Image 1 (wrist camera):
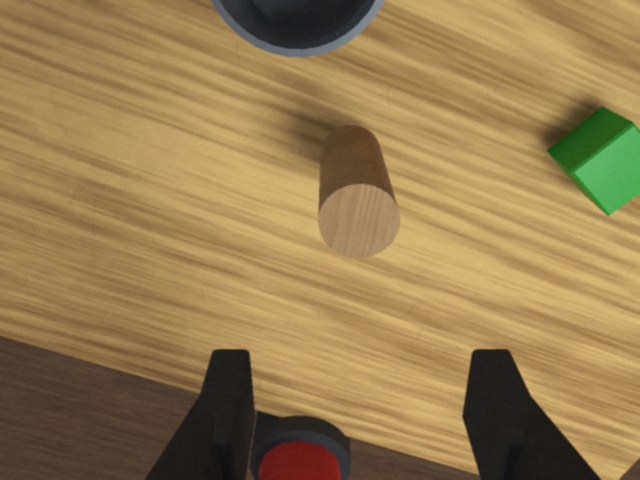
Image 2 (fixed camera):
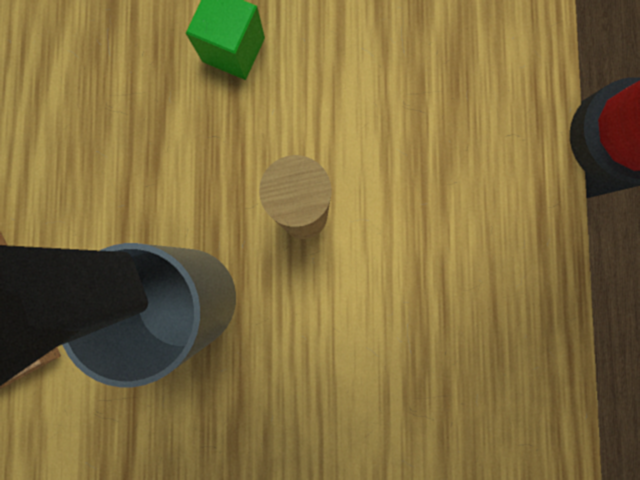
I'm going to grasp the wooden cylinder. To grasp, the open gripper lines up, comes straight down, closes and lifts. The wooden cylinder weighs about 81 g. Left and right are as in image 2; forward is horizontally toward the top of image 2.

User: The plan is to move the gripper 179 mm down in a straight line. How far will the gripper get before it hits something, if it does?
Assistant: All the way
